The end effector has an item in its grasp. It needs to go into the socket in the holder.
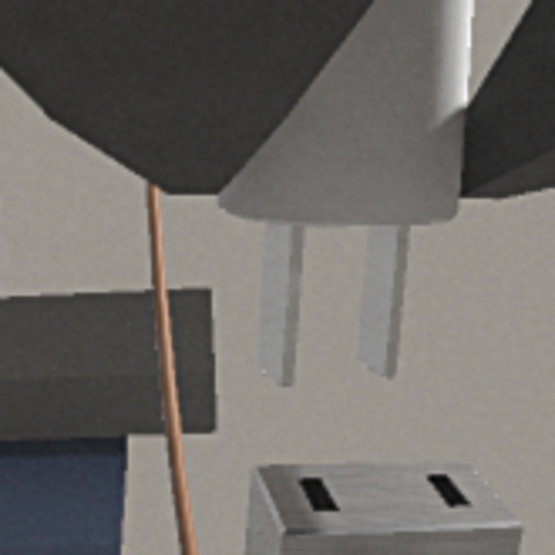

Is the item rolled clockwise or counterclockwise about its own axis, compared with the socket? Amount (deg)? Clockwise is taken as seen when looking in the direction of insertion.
Counterclockwise, 13°
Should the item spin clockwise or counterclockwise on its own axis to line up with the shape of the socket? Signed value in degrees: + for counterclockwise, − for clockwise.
-13
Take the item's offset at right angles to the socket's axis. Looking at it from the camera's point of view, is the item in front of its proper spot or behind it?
behind
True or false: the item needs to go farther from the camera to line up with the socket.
False
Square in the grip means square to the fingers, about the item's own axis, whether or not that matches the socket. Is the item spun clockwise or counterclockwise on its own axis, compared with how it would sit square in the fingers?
Counterclockwise
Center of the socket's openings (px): (384, 492)
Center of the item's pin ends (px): (326, 374)
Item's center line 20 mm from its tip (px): (340, 194)
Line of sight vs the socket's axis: 66°
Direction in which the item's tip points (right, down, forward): [-0.01, 0.95, 0.32]
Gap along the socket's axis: 3.0 mm
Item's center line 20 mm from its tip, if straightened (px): (338, 195)
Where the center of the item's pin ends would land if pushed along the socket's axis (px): (324, 400)
